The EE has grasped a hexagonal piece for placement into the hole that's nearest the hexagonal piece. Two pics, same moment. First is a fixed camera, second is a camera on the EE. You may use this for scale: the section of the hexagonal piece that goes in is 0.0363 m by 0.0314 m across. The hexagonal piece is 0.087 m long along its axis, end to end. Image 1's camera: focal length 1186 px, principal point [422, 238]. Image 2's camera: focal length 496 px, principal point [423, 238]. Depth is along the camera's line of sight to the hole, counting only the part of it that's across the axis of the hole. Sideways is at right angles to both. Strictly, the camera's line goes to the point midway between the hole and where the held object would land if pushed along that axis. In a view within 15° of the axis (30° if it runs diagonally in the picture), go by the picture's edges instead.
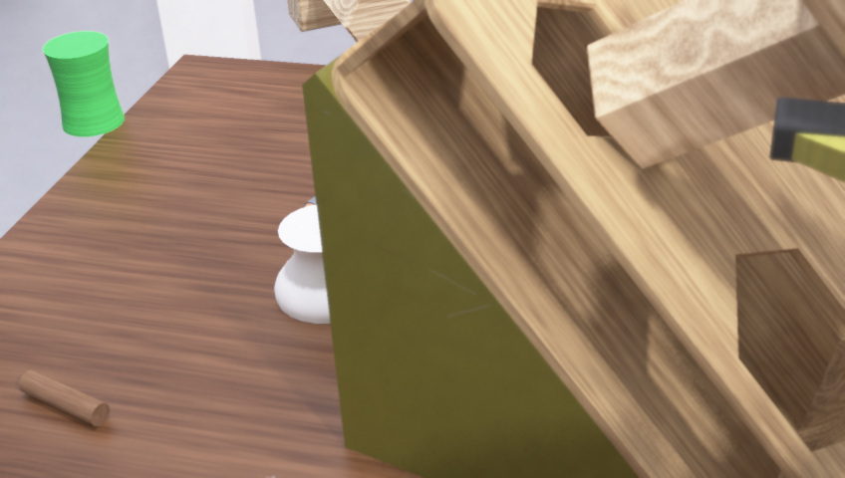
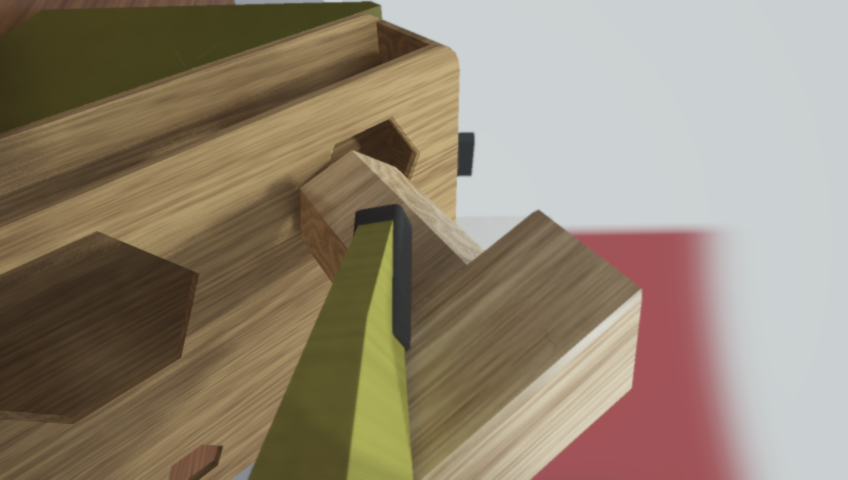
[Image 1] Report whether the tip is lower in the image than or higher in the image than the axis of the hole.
Lower
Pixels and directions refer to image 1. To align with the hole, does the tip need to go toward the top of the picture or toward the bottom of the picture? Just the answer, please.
Up
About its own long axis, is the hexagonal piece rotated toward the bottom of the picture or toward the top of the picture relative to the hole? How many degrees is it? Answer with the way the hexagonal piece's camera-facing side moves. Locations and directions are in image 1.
19° down
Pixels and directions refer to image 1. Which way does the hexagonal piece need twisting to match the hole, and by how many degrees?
Clockwise, 19°
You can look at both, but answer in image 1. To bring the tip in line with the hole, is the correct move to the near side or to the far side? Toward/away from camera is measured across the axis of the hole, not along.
Near side
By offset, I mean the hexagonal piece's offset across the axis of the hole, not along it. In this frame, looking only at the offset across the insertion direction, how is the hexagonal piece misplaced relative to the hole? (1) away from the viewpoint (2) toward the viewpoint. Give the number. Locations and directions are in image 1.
1
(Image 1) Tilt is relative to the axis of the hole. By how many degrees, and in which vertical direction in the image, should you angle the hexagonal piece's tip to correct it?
9° down
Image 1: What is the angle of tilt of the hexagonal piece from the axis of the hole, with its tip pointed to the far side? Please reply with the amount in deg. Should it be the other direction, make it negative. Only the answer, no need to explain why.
-1
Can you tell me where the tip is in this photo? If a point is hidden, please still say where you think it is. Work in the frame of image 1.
[628, 99]
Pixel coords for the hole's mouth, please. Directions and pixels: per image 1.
[592, 68]
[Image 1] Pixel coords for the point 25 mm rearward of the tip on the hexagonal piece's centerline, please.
[718, 61]
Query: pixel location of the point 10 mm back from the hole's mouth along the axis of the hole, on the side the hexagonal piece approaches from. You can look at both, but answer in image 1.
[622, 47]
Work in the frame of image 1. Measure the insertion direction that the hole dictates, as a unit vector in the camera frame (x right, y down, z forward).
[-0.60, 0.38, 0.70]
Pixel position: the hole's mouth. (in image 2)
[370, 180]
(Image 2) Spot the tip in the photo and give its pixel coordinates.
[347, 200]
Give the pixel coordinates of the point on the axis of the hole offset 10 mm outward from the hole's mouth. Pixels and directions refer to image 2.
[390, 194]
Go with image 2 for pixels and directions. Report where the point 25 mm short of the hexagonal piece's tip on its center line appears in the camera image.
[388, 248]
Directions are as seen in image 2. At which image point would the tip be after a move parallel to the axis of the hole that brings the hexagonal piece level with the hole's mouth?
[342, 196]
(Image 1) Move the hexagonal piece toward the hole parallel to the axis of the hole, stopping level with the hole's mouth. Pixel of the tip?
[621, 104]
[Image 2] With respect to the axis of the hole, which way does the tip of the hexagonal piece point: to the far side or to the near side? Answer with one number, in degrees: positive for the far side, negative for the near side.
5
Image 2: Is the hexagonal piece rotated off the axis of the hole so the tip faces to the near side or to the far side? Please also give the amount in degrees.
5° to the far side
